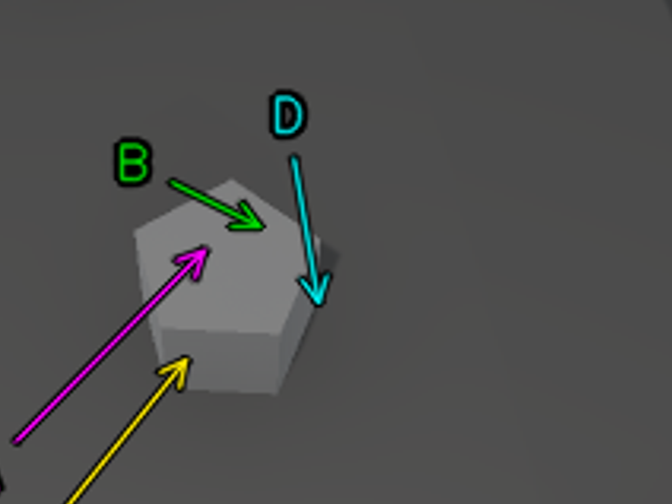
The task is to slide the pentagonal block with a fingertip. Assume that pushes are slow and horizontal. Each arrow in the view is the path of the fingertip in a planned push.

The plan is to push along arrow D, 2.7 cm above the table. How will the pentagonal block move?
It slides, and turns clockwise by about 25° (seen from above).
